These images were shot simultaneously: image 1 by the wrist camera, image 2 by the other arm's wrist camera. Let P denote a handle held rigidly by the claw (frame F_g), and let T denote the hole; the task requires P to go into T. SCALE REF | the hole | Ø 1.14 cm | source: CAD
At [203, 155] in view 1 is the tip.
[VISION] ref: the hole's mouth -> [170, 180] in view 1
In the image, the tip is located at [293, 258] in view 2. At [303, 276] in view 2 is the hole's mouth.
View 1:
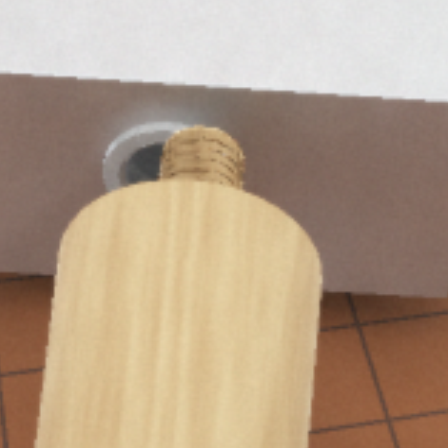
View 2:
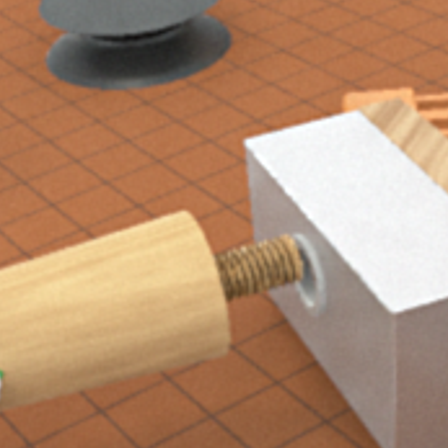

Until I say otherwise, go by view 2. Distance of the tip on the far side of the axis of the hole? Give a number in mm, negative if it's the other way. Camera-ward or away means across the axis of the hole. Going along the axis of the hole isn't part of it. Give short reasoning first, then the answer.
View 2: tip at [293, 258], hole at [303, 276]
View 1: tip at [203, 155], hole at [170, 180]
Let g be the gap along the axis, d the offset away from view 2's camera, and s the offset downward in view 2
s ≈ -4.0 mm
In view 2 it looks 0.9 mm out along the axis: 0.96 g + 0.29 d = 0.9
In view 1 it looks 3.5 mm across the axis (right is positive): -0.75 d + 0.66 s = 3.5
Solving: g = 3.4 mm, d = -8.2 mm
Answer: -8.2

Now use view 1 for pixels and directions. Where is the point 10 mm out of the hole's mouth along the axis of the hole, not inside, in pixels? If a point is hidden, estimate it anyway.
[162, 239]

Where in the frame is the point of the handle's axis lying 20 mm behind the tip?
[190, 282]

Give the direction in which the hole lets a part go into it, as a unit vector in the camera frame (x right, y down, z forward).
[0.03, -0.82, 0.57]

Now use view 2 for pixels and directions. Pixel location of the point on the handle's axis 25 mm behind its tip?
[172, 292]

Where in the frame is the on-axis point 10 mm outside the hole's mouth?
[256, 289]

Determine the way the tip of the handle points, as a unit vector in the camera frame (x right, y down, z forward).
[0.94, -0.28, 0.21]

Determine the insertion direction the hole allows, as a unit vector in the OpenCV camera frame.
[0.94, -0.28, 0.21]

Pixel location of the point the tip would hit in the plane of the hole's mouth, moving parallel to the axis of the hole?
[309, 253]

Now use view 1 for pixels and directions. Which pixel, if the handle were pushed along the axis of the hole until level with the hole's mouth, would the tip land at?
[205, 135]

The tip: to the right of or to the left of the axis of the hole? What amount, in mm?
3.7 mm right

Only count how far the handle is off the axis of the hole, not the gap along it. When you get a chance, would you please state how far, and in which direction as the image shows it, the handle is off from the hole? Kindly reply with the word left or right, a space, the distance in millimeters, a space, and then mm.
right 3.7 mm

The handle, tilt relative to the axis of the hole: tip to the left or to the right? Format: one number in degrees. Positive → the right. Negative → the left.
0
